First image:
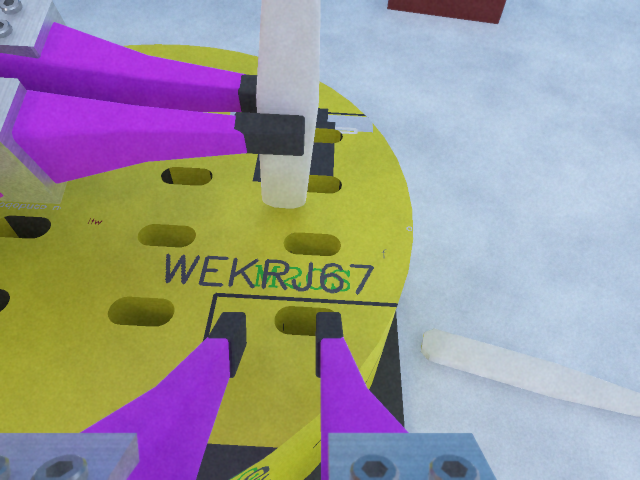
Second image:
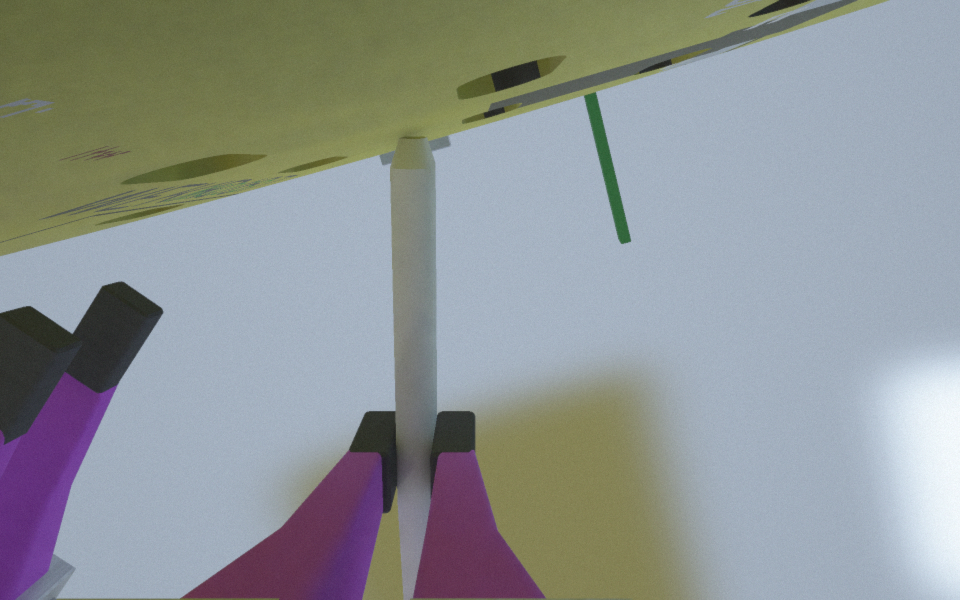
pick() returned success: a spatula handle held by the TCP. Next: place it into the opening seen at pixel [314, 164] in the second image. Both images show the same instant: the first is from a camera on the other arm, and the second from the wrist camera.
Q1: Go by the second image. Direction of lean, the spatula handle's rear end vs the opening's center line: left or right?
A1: left
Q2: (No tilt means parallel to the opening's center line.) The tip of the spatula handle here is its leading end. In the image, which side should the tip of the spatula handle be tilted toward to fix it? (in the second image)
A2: Left
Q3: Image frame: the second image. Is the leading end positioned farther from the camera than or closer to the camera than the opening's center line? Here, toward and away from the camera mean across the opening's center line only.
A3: closer
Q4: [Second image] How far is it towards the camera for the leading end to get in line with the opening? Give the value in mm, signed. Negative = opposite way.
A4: -13.8
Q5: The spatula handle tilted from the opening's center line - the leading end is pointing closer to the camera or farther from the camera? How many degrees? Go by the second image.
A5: closer, 6.1°
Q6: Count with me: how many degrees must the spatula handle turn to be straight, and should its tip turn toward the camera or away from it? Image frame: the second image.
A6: 6.1 degrees, away from the camera.
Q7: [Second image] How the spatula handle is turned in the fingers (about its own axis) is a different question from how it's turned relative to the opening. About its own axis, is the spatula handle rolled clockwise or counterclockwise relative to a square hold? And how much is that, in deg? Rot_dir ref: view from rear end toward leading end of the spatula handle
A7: 0.0°
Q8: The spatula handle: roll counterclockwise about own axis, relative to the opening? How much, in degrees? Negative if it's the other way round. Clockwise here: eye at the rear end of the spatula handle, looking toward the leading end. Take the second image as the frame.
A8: 1.4
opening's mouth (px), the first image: [312, 244]
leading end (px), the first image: [283, 203]
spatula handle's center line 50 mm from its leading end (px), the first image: [286, 117]
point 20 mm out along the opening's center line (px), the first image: [314, 203]
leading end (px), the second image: [413, 137]
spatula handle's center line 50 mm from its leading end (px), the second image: [417, 446]
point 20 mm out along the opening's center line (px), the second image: [351, 279]
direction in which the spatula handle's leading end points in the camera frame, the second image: [0.01, -0.97, -0.26]
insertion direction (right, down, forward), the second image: [-0.27, -0.94, -0.19]
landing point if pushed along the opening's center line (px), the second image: [411, 132]
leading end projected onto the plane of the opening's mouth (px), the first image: [283, 205]
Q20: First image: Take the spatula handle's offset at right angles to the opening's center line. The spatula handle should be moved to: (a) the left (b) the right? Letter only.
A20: b
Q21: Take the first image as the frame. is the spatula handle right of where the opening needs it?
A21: no
